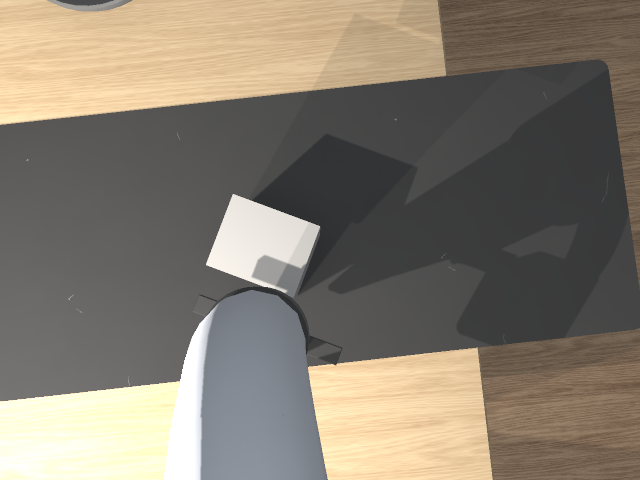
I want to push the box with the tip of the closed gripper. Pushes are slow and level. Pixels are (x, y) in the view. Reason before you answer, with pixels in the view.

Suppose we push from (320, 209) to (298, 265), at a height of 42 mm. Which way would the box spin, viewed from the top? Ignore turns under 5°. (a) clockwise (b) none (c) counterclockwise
Center of mass: (267, 248)
Looking along the push, its line passes 29 mm left of the center of mass.
Pushing on the left turns it clockwise.
Answer: a
